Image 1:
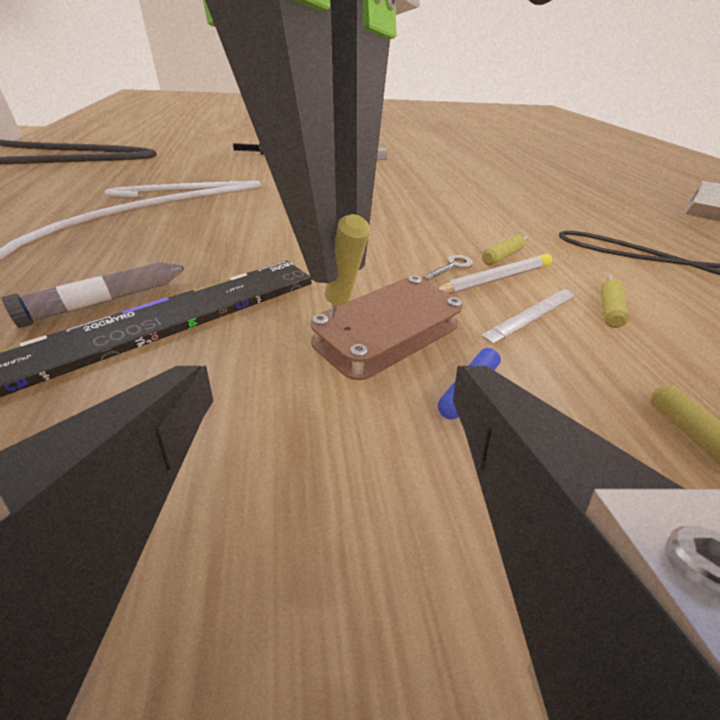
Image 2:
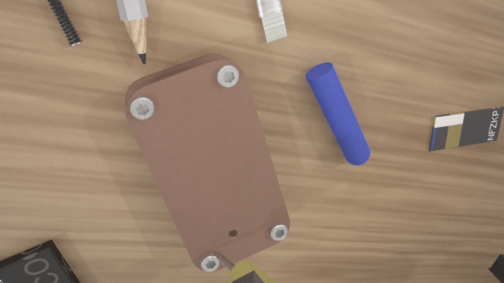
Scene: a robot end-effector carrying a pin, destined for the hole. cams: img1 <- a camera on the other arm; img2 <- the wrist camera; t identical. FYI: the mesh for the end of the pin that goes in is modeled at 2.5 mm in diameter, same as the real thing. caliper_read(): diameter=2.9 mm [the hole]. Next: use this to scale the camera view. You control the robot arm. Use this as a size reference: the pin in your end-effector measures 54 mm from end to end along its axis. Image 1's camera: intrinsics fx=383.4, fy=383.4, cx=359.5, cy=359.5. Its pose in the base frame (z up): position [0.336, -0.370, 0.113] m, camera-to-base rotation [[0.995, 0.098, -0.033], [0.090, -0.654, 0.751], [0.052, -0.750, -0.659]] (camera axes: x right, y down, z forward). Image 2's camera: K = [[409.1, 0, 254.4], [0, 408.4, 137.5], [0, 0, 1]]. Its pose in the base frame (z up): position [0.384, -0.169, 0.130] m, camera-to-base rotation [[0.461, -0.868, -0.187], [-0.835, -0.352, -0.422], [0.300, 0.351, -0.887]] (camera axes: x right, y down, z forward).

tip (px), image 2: [213, 251]
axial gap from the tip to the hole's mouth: 1.2 mm
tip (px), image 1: [331, 318]
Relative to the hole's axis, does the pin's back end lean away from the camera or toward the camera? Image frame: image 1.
toward
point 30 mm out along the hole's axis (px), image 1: [349, 266]
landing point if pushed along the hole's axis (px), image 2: [212, 249]
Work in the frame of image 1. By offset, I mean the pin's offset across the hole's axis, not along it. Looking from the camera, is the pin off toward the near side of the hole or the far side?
Far side
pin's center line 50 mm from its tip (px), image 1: [353, 231]
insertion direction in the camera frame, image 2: [-0.30, -0.35, 0.89]
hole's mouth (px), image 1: [347, 328]
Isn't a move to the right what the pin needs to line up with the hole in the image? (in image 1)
Yes
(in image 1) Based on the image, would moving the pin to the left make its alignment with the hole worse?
Yes
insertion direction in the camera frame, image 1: [-0.05, 0.75, 0.66]
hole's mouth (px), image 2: [233, 234]
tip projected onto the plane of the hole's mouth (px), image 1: [331, 321]
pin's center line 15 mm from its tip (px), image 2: [238, 273]
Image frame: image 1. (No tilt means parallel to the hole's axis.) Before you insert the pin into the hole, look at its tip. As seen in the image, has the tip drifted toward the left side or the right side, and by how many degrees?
The left side, 9 degrees
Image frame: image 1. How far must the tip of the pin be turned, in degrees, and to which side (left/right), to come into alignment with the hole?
9 degrees, right
